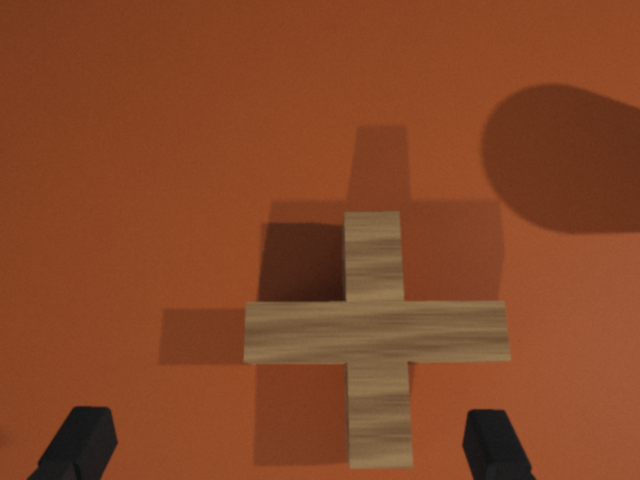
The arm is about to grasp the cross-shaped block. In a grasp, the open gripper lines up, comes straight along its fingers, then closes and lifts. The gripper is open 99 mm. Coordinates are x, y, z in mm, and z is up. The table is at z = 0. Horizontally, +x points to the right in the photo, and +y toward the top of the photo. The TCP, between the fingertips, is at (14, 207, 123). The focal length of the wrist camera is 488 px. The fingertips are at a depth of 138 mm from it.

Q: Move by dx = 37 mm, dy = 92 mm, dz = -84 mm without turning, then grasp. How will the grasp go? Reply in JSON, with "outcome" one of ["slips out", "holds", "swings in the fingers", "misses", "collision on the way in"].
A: {"outcome": "misses"}
